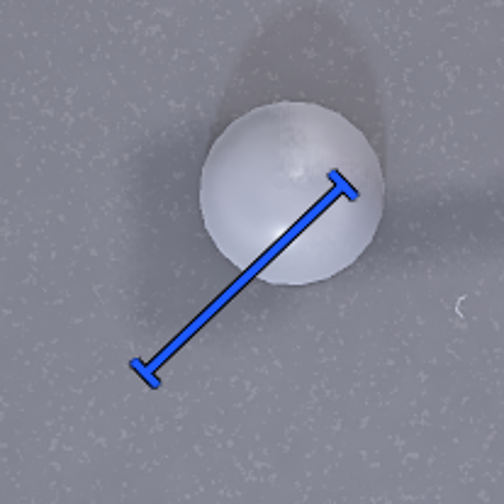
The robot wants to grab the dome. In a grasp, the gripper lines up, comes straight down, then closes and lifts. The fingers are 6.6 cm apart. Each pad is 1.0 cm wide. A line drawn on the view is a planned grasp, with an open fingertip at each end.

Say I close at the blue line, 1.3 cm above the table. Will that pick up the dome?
No.
